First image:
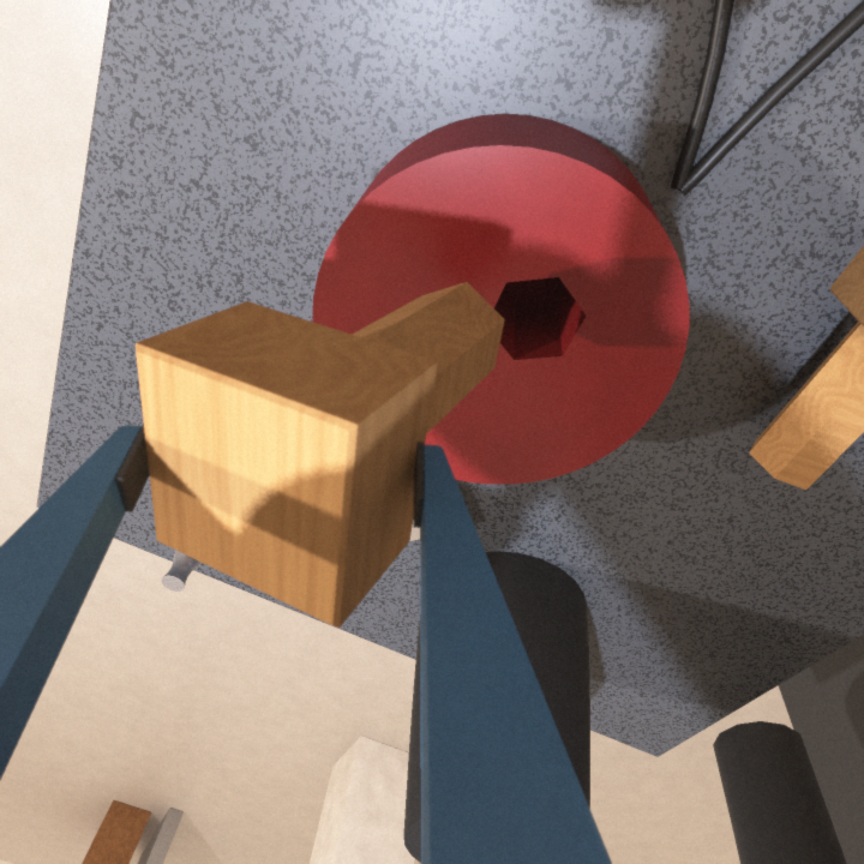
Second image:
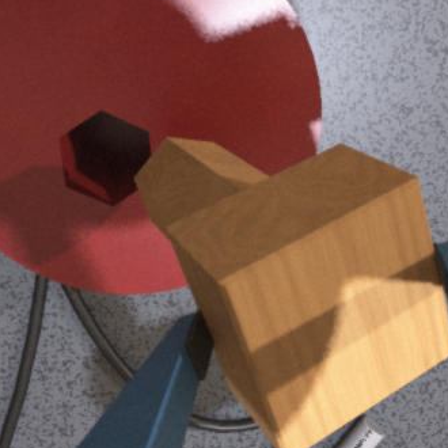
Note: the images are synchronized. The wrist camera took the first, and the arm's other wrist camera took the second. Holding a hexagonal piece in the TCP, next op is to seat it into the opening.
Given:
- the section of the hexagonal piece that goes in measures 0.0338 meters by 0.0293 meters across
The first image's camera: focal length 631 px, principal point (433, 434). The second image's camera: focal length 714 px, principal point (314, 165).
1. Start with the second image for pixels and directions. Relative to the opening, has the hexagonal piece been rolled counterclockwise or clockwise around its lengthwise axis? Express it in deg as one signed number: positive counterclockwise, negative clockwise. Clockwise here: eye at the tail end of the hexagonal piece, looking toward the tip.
15

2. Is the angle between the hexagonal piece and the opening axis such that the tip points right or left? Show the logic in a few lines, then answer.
Tip at (183, 181)
50 mm back along its center line: (241, 230)
If it were straight, that would be at (178, 235)
The difference has a component of 60.1 px right
At about 3.63 px/mm, that's 60.1 / 3.63 = 16.6 mm
Its tail end leans asin(16.6 / 50) = 19° that way, so its tip points left
So: left

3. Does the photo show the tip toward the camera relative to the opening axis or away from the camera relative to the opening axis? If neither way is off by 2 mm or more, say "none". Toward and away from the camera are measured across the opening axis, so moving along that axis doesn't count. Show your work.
The second image: tip at (183, 181), opening at (107, 159)
The first image: tip at (458, 331), opening at (535, 320)
Let g be the gap along the axis, d the offset away from the second image's camera, and s the offset to the right in the second image
s ≈ 27.5 mm
In the second image it looks -3.4 mm out along the axis: 0.29 g + 0.94 d - 0.16 s = -3.4
In the first image it looks 2.2 mm out along the axis: 0.44 g - 0.6 d - 0.67 s = 2.2
Solving: g = 34.0 mm, d = -9.4 mm
So: toward
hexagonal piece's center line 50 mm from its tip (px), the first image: (386, 384)
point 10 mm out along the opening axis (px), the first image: (535, 332)
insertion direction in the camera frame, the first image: [0.12, -0.59, 0.80]
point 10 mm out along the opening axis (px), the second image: (103, 166)
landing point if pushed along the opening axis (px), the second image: (185, 155)
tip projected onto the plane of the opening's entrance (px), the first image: (466, 289)

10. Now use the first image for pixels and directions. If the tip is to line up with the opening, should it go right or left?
right

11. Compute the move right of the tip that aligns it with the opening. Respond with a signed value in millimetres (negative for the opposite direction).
26.8
